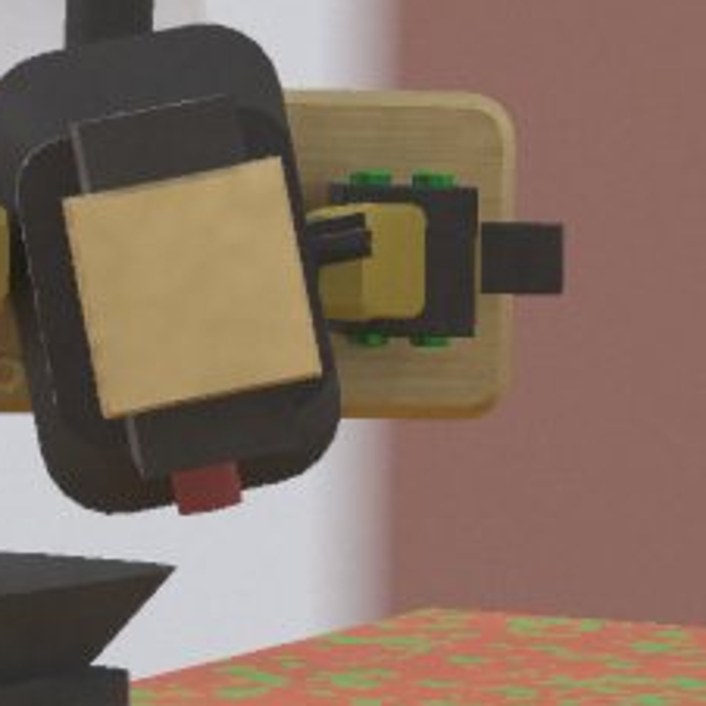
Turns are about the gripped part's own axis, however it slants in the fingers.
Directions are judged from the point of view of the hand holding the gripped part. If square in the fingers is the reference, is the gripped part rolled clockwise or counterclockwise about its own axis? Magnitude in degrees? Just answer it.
12 deg clockwise

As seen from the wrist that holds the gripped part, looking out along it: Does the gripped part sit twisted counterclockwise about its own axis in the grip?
no

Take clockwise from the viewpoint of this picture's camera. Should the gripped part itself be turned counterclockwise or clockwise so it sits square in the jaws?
clockwise
